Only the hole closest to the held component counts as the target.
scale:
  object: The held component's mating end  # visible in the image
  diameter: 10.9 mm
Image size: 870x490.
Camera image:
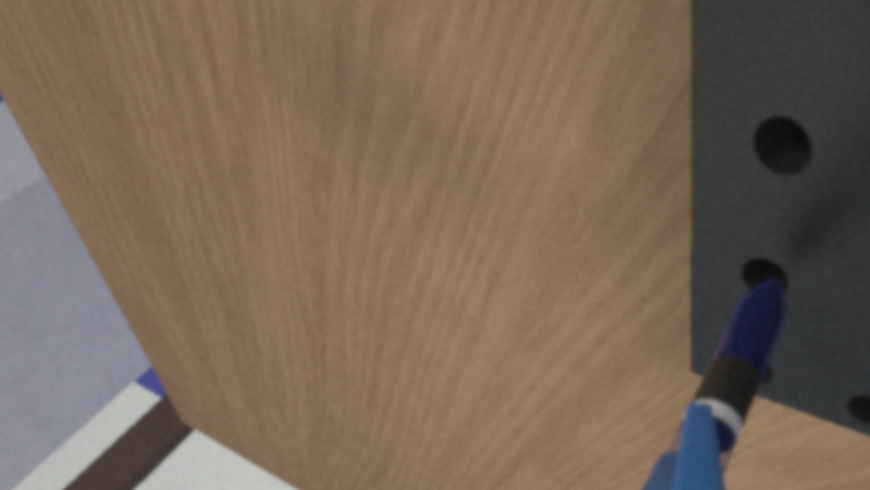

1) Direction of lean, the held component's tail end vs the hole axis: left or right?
right
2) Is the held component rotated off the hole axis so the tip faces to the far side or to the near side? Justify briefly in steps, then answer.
If it were straight, the held component would be seen about 45° from end-on
It's seen about 38° from end-on
Its tail end leans 45 - 38 = 7° to the near side, so its tip points to the far side
=> far side
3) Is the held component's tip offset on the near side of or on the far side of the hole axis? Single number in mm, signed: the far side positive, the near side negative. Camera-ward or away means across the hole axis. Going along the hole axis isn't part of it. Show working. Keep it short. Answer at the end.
Tip at (775, 283), hole at (765, 278)
Gap along the axis ≈ 4.5 mm
Pushed straight in, it lands at (782, 270)
Its miss has a component of 16.0 px to the near side
Scale that way ≈ 3.21 px/mm
Offset = 16.0 / 3.21 = 5.0 mm
=> -5.0
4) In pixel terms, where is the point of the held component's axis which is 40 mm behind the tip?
(721, 405)
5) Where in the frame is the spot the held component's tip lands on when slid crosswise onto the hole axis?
(758, 291)
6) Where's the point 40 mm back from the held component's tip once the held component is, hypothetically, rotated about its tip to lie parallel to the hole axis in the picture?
(703, 414)
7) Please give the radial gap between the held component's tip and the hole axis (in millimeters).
5.6 mm
